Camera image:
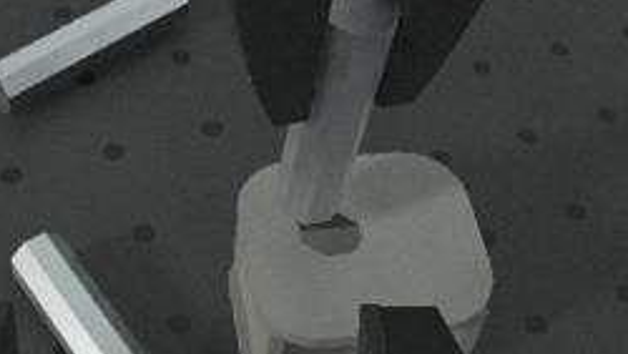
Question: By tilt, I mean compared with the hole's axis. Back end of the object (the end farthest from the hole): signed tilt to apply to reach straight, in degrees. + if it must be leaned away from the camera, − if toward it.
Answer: 5°
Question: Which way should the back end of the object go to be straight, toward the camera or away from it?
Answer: Away from the camera, by 5°.
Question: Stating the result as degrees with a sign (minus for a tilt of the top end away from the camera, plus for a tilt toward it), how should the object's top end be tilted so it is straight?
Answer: -5°
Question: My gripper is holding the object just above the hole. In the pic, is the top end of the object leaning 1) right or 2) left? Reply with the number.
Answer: 1
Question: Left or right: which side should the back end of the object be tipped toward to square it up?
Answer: Left
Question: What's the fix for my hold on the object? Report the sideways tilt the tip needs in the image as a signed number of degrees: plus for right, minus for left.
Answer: 3°
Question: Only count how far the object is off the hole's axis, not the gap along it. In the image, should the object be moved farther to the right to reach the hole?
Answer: Yes
